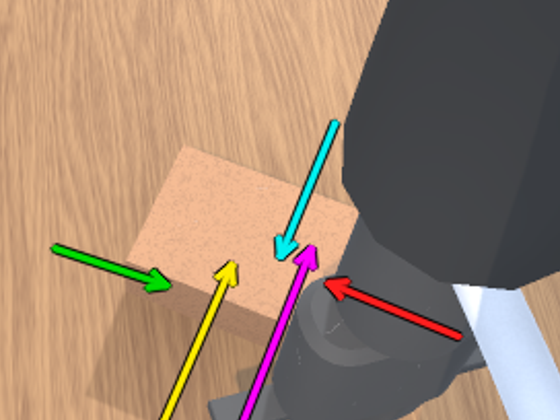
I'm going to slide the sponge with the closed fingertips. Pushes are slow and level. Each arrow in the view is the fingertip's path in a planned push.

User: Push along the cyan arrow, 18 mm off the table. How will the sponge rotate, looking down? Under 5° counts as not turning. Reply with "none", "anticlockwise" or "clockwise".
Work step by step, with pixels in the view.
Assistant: The push goes from (335, 123) to (280, 256).
In the view, it goes mostly down.
The center of mass is at (259, 257). Projected to the push's height, it's at (261, 251).
The push's line passes right of the center of mass.
Pushing down, right of the center of mass, turns it clockwise.
Answer: clockwise
